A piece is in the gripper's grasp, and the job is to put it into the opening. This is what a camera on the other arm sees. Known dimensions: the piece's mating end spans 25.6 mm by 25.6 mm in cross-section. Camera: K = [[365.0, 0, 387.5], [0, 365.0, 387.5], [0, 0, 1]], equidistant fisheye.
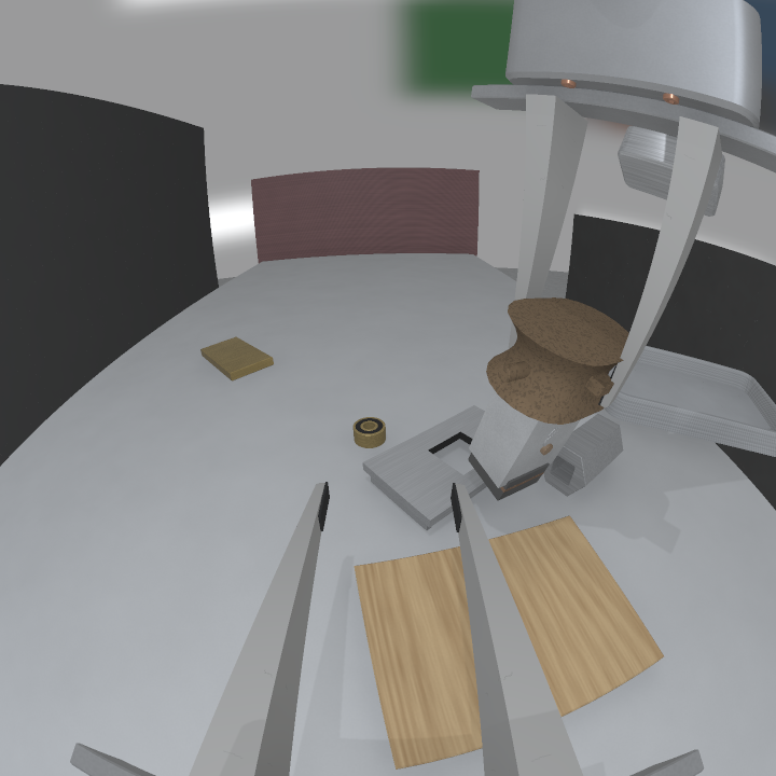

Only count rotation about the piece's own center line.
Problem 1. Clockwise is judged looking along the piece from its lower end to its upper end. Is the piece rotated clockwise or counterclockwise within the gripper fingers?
Counterclockwise

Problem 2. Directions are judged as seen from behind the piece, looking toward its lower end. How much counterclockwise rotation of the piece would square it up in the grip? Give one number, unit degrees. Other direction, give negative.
12

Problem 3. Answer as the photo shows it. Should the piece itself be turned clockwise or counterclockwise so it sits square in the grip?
Counterclockwise

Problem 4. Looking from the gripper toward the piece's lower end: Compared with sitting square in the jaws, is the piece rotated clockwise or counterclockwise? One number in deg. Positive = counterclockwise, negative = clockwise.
-12
